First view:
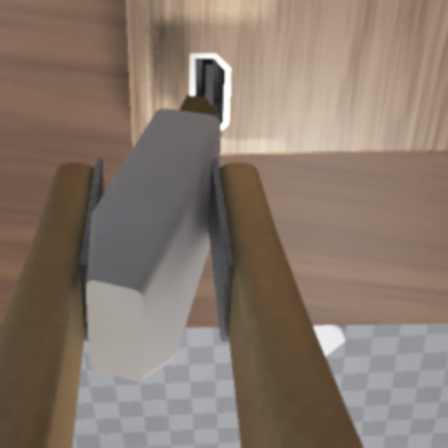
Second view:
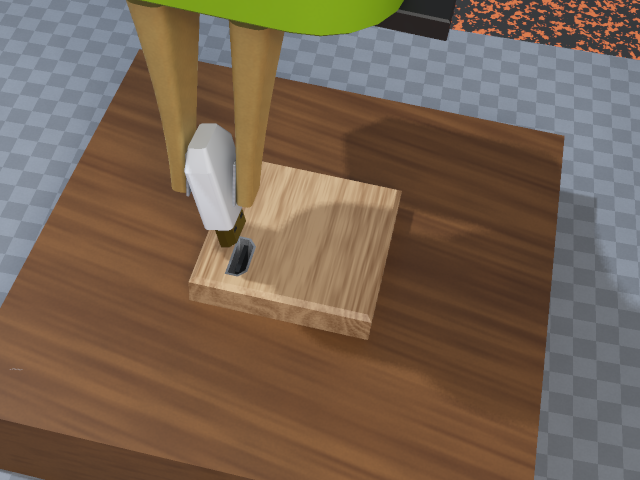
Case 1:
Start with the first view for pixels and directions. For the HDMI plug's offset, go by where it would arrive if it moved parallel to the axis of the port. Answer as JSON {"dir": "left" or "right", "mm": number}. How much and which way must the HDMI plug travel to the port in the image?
{"dir": "right", "mm": 2.3}
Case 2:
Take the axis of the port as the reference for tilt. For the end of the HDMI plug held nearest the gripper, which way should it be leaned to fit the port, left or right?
right
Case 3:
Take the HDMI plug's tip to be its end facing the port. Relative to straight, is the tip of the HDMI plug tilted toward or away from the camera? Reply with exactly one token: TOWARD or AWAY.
AWAY
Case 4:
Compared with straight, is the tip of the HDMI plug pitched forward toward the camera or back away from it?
The tip is pitched back away from the camera.
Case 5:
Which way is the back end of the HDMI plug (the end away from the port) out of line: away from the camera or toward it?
Toward it
